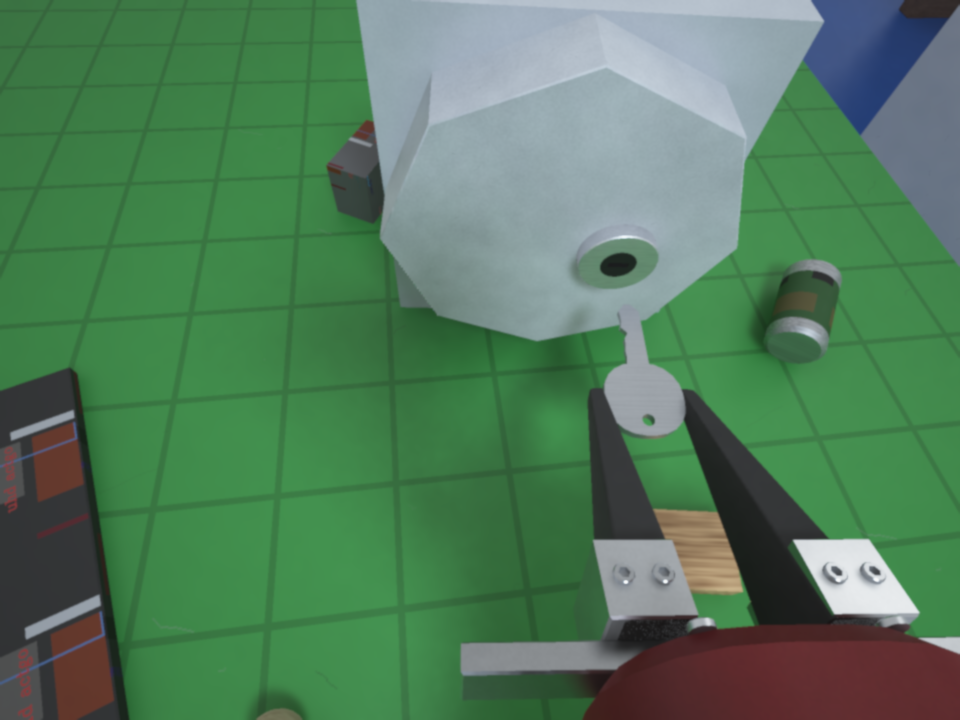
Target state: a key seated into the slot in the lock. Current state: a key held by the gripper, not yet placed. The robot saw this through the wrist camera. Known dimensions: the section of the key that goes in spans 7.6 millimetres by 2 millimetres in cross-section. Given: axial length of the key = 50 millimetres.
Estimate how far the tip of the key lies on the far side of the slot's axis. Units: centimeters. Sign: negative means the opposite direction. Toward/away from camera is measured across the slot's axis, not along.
0.0

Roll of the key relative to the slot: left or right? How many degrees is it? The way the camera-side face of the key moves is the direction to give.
0°

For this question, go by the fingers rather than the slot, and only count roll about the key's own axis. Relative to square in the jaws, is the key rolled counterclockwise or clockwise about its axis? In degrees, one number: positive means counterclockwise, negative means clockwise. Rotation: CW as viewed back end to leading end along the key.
0
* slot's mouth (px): (618, 265)
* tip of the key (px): (625, 306)
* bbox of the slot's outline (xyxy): [607, 262, 629, 267]
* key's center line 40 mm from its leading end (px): (644, 407)
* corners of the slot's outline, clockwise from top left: (608, 262), (629, 263), (627, 267), (607, 266)
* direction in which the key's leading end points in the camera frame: [-0.01, -0.86, 0.51]

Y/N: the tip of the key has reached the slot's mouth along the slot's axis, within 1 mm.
no
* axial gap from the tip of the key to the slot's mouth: 1.9 cm
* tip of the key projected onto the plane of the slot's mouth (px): (618, 265)
